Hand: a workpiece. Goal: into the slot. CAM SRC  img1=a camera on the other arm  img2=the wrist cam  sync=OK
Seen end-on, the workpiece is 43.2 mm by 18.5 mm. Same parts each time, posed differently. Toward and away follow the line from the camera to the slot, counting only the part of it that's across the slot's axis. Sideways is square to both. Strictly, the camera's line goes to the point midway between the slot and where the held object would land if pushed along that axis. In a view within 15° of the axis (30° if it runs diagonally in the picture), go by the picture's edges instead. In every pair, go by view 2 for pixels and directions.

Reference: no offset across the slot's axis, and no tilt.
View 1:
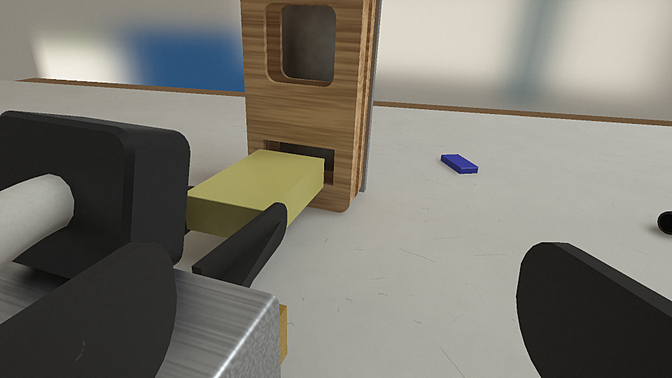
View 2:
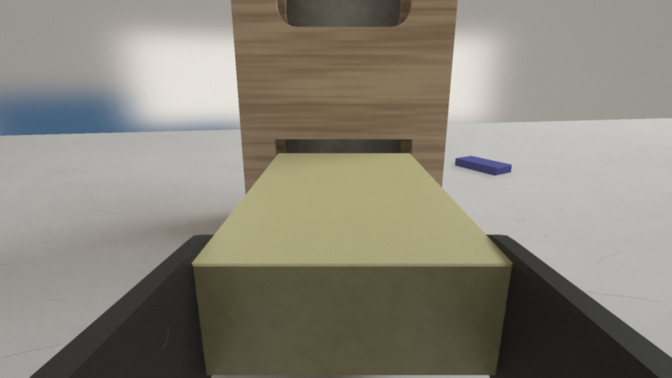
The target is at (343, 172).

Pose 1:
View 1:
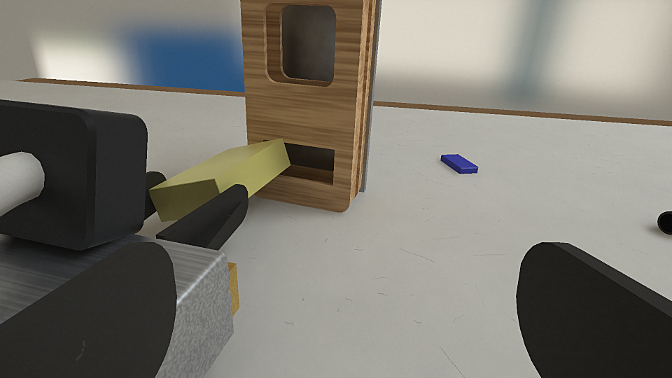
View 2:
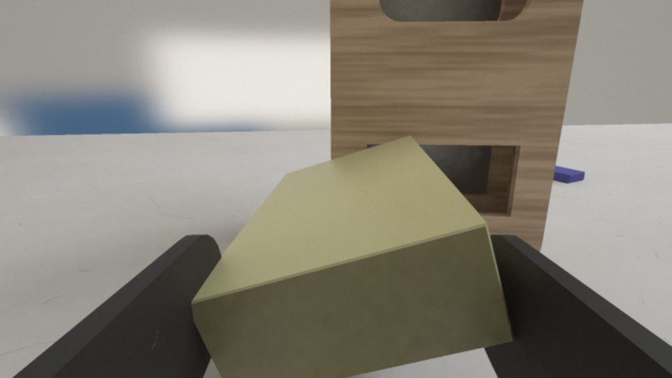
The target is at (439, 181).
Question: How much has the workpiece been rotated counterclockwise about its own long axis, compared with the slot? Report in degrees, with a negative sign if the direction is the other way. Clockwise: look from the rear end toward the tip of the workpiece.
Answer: +18.1
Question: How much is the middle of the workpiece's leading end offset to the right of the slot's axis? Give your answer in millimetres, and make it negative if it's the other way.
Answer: -26.4
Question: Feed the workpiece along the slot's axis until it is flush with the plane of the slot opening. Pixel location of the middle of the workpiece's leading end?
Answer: (354, 180)
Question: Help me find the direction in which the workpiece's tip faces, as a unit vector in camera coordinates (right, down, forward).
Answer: [0.06, -0.28, 0.96]

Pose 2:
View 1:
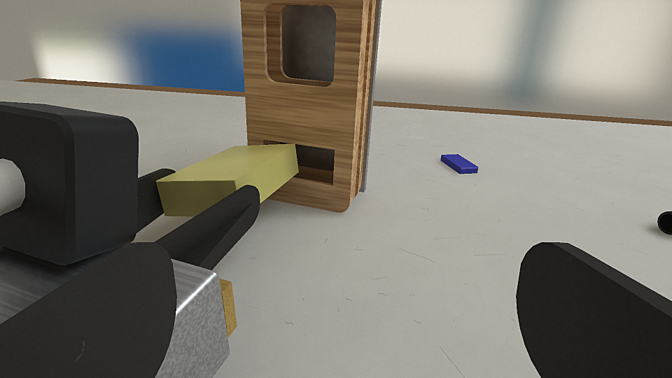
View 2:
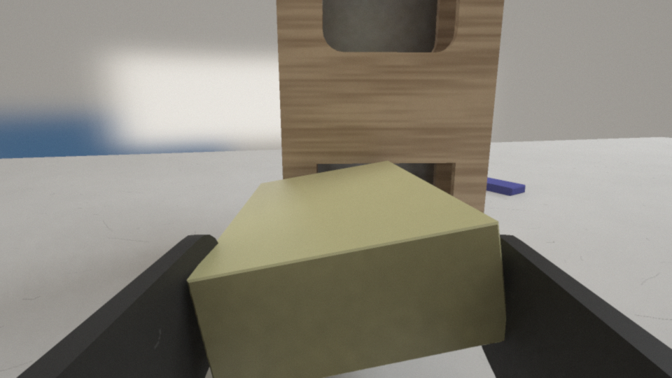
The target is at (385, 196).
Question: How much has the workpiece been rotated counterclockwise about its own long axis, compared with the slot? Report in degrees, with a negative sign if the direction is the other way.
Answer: +9.4
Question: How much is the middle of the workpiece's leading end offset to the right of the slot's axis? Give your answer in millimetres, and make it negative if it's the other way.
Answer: -18.6
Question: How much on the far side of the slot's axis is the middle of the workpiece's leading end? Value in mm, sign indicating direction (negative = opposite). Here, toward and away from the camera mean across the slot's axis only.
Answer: -7.5
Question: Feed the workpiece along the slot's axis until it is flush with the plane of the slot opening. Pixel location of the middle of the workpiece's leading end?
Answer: (329, 194)
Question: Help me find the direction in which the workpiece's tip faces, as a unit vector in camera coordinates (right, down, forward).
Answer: [-0.07, -0.18, 0.98]
